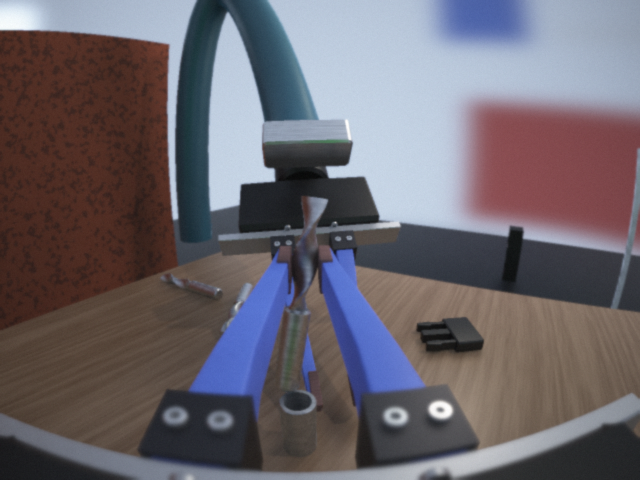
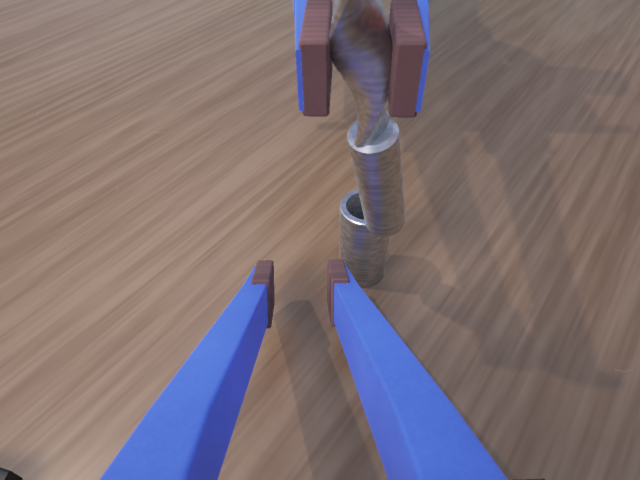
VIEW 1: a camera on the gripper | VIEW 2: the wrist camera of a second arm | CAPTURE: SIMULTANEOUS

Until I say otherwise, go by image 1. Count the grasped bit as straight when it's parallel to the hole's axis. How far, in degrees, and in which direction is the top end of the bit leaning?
10° to the right

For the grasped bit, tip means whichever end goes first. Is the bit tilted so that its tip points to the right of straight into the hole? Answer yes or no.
no

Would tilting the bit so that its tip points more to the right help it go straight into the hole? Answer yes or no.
yes

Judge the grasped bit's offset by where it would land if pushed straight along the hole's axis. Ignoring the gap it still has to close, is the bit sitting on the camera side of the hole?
No

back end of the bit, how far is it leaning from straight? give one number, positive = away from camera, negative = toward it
+12°

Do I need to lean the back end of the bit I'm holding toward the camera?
Yes.

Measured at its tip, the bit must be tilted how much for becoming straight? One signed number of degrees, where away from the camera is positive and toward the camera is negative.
+12°

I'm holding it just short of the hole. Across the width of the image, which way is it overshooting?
To the left.
